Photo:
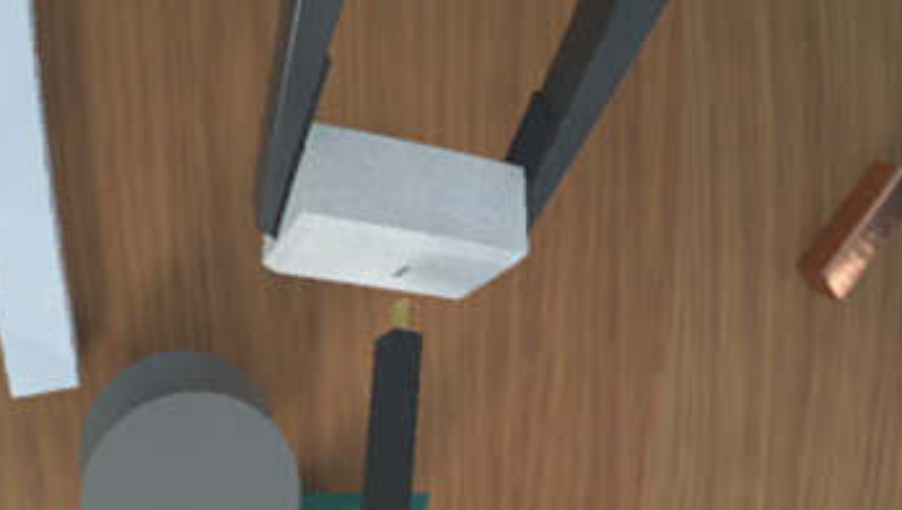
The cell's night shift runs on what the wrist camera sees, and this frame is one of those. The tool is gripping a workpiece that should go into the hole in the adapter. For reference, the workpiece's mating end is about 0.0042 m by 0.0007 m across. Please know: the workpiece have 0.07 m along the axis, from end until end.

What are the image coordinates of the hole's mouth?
[401, 272]
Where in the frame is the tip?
[401, 301]
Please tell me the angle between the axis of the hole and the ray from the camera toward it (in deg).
70
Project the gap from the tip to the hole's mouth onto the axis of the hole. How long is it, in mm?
5.8 mm
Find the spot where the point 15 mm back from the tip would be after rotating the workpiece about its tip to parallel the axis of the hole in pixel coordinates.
[399, 402]
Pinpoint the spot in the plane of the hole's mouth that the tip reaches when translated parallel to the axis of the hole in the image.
[401, 265]
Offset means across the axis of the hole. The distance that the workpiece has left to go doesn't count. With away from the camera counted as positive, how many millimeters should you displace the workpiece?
2.9 mm
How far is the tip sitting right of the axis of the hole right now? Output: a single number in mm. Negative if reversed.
0.0
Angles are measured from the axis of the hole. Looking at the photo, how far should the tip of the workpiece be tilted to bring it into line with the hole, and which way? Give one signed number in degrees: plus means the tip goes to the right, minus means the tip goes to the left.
-3°
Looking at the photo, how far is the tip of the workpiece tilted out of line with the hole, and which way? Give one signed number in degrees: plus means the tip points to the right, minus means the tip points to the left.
3°
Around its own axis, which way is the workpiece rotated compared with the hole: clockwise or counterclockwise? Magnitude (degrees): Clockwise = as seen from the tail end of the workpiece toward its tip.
Can't tell exactly from this view: probably between 28° clockwise and 14° counterclockwise. A closer look or another angle would help.
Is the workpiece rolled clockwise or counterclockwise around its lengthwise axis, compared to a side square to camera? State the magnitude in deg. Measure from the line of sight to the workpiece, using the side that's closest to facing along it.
Unclear from this view: probably between 50° clockwise and 8° clockwise. A closer look or another angle would help.
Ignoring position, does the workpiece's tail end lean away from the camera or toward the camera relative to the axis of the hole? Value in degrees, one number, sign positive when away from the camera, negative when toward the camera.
-1
